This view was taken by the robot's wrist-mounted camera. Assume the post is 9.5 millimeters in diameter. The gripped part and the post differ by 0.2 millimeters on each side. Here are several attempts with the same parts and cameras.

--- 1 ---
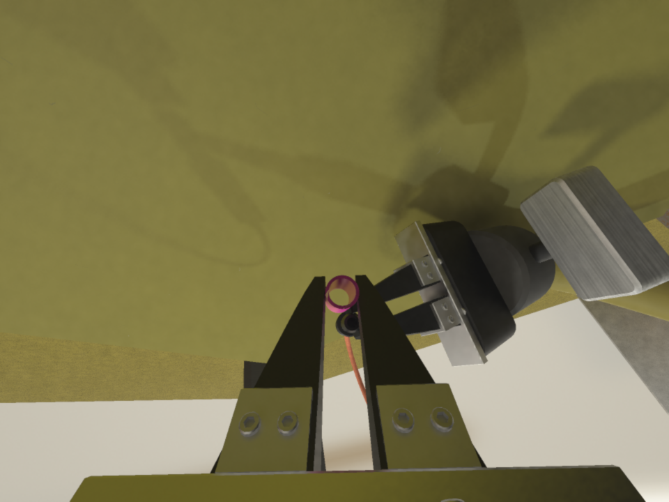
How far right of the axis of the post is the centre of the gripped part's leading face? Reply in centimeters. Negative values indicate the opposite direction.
-0.65
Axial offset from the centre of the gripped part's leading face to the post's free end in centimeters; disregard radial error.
Can't tell exactly when looking along the axis: roughly 0.00 to 0.80 cm. A look from the side would help.

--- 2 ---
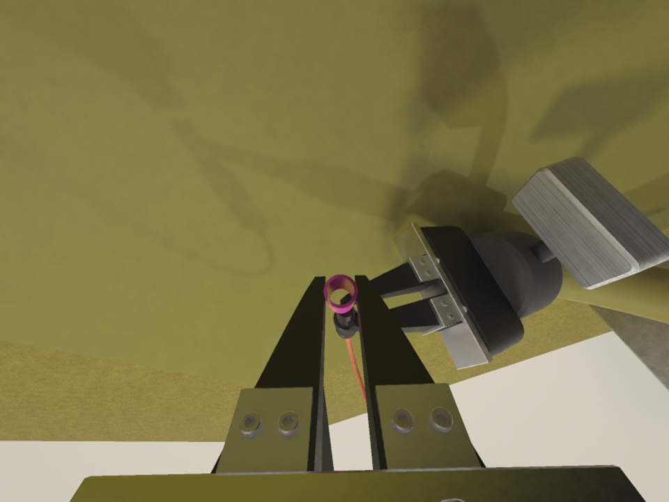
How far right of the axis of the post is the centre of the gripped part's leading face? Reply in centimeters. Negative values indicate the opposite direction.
-0.19
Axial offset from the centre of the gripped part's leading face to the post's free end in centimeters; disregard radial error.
Can't tell exactly when looking along the axis: roughly 0.00 to 0.80 cm. A look from the side would help.

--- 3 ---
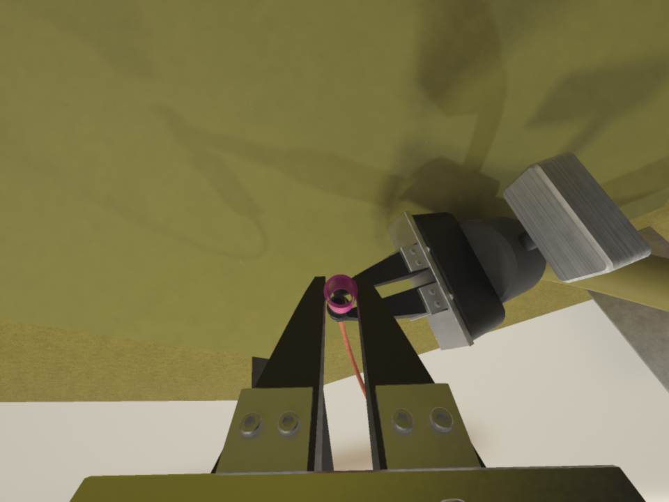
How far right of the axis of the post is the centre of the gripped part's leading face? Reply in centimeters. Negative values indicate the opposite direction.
0.16
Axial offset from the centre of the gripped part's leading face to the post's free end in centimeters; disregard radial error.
Can't tell exactly when looking along the axis: roughly 0.00 to 1.40 cm. A look from the side would help.

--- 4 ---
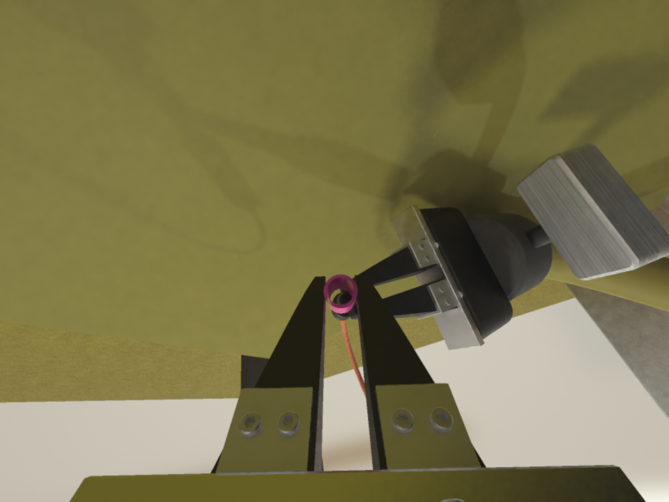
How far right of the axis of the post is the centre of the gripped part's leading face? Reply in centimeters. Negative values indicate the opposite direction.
-0.30
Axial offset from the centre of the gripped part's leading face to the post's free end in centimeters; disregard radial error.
Can't tell exactly when looking along the axis: roughly 0.00 to 0.30 cm. A look from the side would help.

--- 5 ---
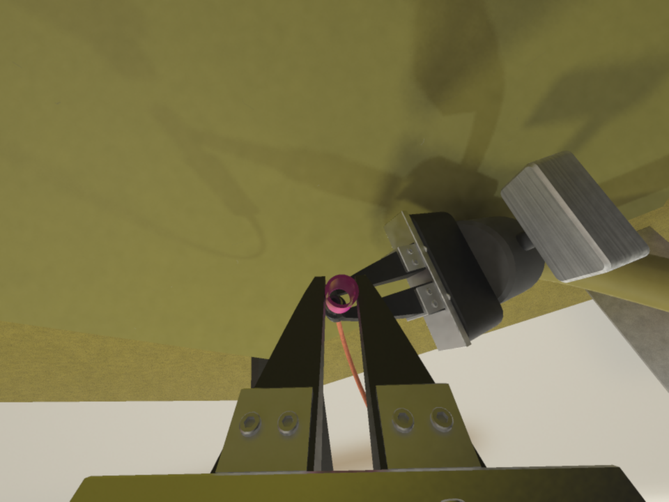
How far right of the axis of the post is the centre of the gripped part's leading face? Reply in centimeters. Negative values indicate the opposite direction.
0.29
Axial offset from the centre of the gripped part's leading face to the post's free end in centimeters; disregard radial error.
Can't tell exactly when looking along the axis: roughly 0.00 to 1.30 cm. A look from the side would help.

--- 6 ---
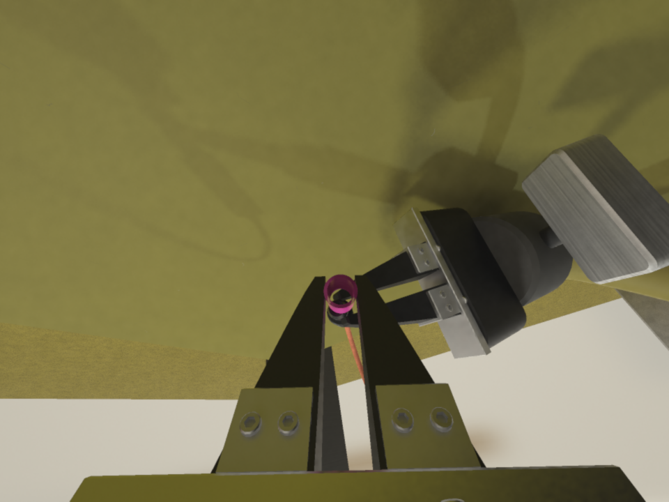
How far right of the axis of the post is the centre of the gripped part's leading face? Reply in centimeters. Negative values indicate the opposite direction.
0.20
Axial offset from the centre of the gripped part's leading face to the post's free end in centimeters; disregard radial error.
Can't tell exactly when looking along the axis: roughly 0.00 to 0.30 cm. A look from the side would help.

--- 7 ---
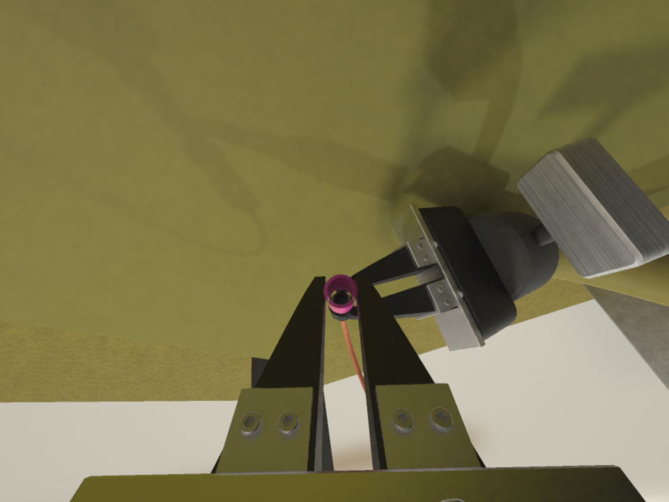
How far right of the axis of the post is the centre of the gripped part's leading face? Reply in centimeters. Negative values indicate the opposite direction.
0.00
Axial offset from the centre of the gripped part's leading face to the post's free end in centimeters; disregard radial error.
Can't tell exactly when looking along the axis: roughly 0.00 to 0.30 cm. A look from the side would help.

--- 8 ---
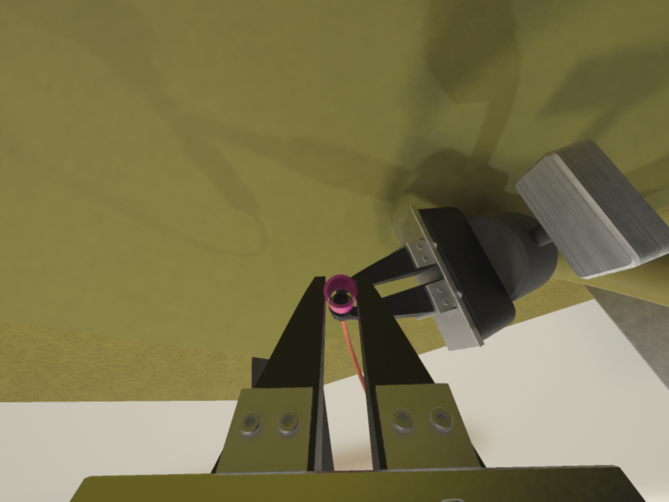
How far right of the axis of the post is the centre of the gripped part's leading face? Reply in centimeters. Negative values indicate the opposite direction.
0.00
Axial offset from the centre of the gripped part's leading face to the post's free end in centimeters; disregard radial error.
Can't tell exactly when looking along the axis: roughly 0.00 to 0.50 cm. A look from the side would help.
